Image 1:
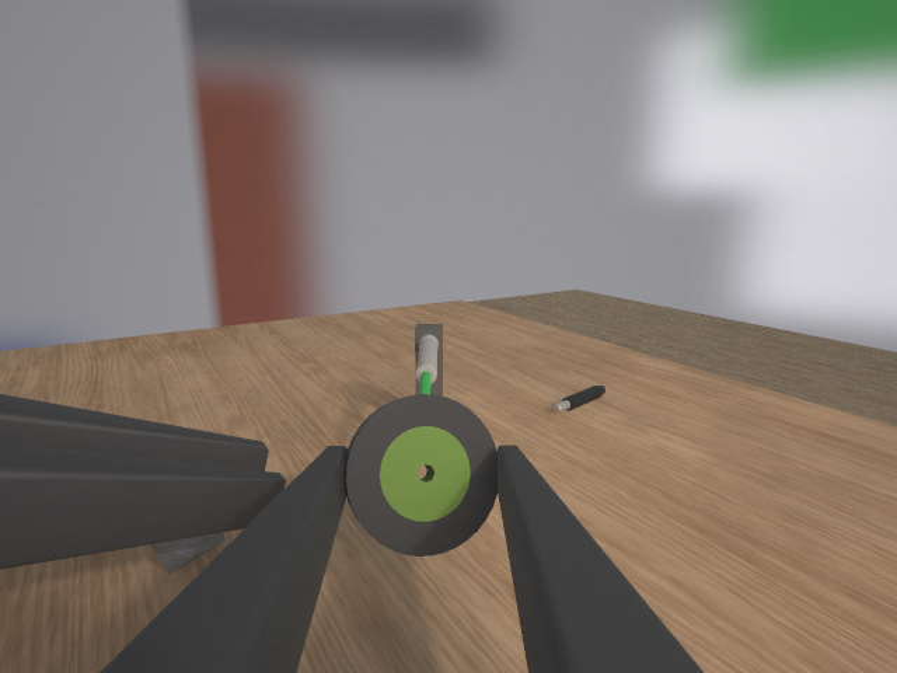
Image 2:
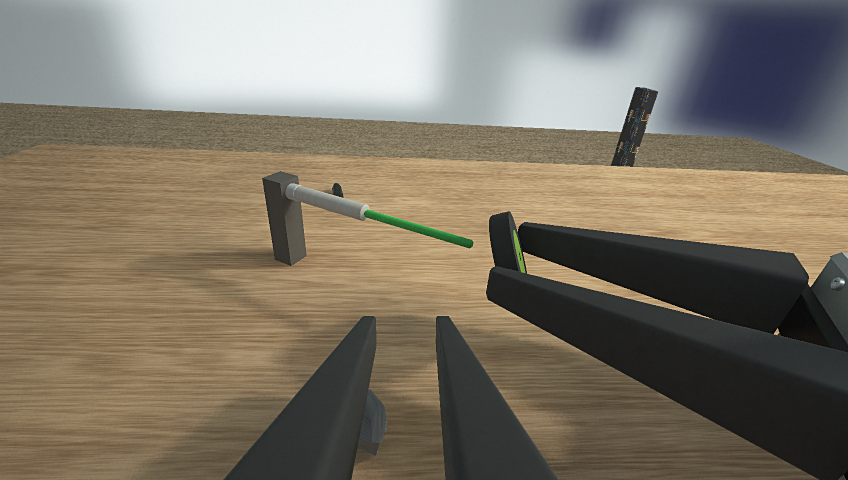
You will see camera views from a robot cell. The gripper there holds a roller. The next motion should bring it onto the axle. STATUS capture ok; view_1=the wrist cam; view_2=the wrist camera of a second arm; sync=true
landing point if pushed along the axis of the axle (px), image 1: (420, 448)
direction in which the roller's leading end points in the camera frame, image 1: [-0.28, 0.17, 0.95]
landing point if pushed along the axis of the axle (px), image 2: (471, 251)
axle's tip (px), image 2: (472, 244)
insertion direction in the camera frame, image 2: [-0.89, -0.27, 0.37]
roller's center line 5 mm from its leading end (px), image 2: (510, 258)
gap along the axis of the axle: 15.1 mm
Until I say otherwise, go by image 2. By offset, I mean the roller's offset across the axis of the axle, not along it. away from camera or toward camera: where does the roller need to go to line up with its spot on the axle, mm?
toward camera, 1.9 mm
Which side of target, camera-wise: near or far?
Far.
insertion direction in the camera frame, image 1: [-0.01, -0.25, 0.97]
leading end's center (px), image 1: (418, 471)
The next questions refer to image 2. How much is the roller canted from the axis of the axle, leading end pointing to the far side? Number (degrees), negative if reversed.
-1
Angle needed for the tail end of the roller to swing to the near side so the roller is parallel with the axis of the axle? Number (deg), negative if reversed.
1
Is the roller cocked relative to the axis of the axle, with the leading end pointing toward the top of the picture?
no
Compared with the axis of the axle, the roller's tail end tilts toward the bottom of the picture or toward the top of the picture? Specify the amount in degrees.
28° up
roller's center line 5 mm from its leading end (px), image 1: (422, 472)
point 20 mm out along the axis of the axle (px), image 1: (418, 467)
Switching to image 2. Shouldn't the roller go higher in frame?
Yes
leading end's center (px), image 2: (500, 260)
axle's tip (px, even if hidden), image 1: (420, 437)
